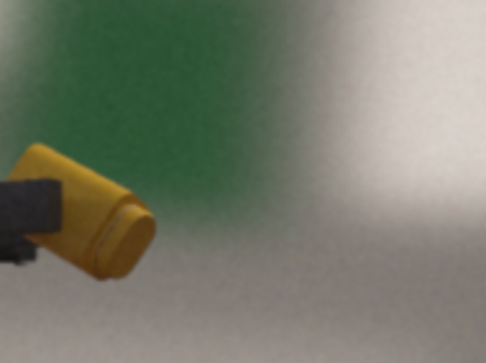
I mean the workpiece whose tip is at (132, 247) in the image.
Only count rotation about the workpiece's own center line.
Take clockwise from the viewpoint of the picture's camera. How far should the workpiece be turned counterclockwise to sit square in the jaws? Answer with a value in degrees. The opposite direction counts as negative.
20
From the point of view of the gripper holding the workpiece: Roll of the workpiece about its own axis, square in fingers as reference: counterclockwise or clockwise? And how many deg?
Counterclockwise, 20 degrees
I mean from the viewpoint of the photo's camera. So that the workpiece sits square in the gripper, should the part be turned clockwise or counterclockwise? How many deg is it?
Counterclockwise, 20 degrees
